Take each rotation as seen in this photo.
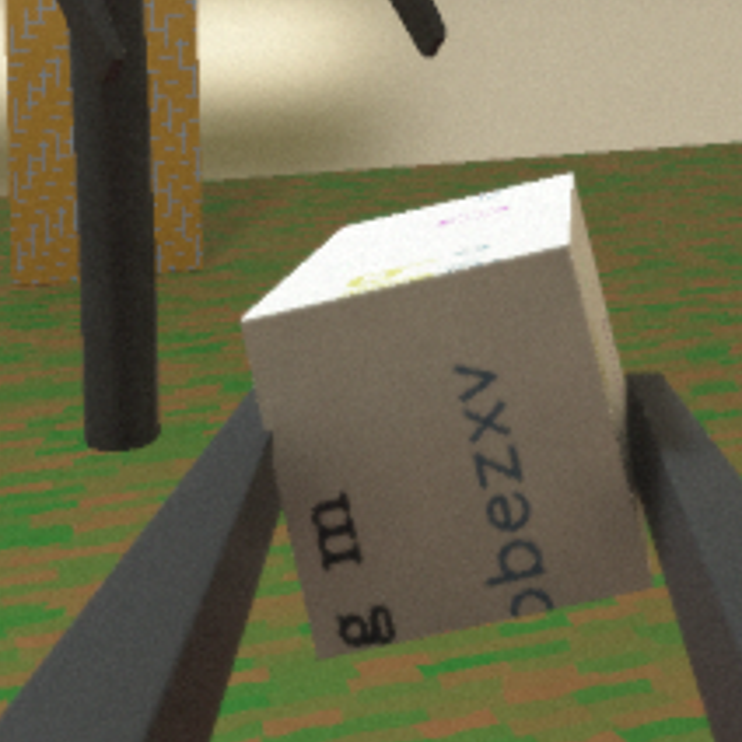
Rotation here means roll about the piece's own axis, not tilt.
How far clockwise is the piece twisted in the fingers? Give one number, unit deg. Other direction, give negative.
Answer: -14

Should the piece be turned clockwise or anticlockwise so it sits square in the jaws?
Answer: clockwise
